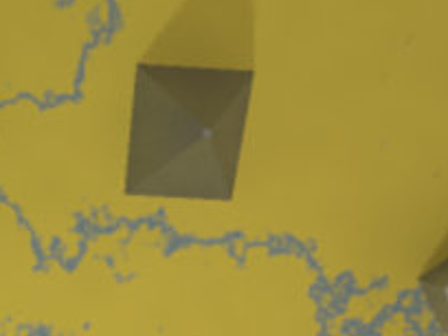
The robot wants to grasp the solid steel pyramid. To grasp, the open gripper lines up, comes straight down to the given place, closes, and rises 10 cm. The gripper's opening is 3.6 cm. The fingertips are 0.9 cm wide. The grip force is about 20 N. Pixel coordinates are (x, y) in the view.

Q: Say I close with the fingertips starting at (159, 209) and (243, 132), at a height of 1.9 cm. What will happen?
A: It slips out as the fingers close.
